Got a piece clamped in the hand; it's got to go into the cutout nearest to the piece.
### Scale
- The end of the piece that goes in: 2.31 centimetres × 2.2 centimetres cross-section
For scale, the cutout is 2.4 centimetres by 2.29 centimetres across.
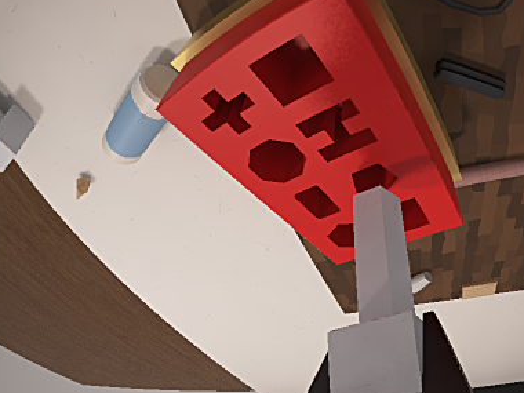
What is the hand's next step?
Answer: It's lined up and straight, so slide it straight in.
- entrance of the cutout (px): x=373, y=180
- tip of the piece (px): x=375, y=202
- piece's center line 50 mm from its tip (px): x=383, y=294
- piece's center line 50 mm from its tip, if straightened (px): x=383, y=294
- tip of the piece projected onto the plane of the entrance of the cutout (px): x=373, y=181
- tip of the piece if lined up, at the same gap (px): x=375, y=202
